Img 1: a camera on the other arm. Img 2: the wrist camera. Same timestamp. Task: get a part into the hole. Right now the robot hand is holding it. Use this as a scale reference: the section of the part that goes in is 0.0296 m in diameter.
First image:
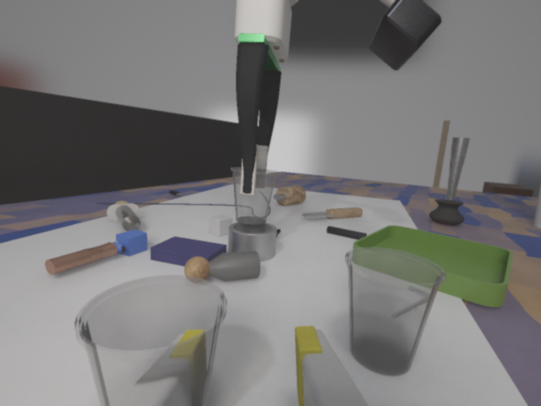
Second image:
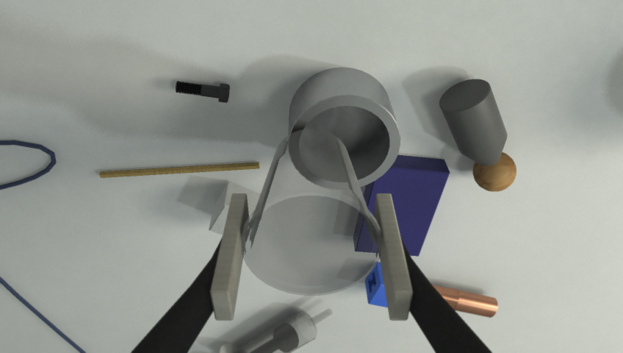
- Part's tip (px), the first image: x=251, y=220
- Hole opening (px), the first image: x=252, y=227
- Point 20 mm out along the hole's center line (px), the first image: x=253, y=206
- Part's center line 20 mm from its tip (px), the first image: x=252, y=200
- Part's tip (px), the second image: x=311, y=161
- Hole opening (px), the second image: x=344, y=146
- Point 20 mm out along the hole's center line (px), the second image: x=348, y=176
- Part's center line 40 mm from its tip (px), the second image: x=311, y=228
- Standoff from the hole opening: 2.9 mm
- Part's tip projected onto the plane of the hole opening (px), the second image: x=311, y=156
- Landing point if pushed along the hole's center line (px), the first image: x=251, y=223
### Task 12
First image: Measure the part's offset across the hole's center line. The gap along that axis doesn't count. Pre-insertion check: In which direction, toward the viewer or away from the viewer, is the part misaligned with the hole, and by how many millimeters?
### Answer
Away from the viewer, 13.9 mm
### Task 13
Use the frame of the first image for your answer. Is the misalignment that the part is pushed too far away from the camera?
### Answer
Yes
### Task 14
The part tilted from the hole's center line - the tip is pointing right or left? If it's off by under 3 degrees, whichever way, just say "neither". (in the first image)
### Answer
neither
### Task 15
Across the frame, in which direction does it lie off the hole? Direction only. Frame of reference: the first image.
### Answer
left
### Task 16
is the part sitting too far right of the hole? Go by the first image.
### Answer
no
